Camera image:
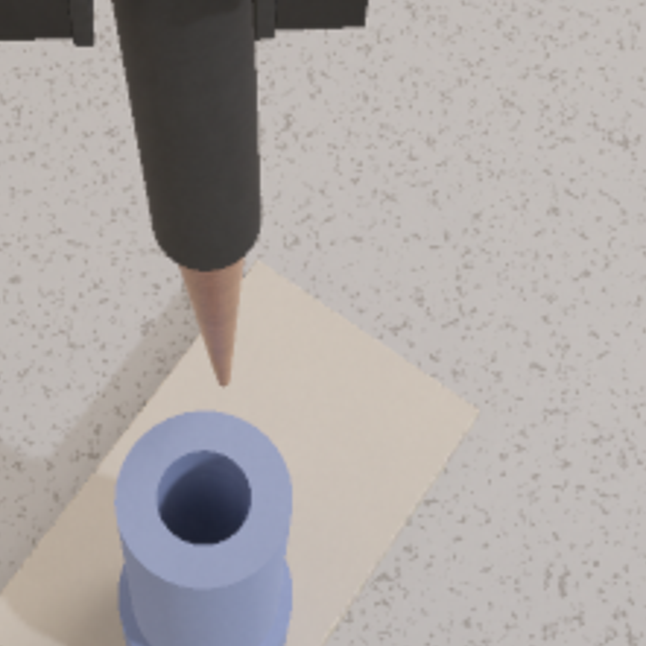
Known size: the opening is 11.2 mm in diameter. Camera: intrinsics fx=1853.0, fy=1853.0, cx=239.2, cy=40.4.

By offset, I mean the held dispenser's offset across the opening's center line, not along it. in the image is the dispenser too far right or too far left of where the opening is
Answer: too far right

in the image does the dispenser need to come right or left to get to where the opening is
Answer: left

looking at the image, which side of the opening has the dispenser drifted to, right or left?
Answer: right

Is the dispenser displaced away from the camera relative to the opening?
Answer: Yes

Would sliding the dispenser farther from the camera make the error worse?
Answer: Yes

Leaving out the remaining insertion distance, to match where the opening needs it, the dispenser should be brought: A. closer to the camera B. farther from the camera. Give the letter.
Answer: A

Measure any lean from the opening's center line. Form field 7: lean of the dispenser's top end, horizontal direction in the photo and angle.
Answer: Left, 2.1°

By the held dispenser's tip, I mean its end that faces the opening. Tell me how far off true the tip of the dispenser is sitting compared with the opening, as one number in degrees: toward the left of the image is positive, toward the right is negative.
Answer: -2.1°
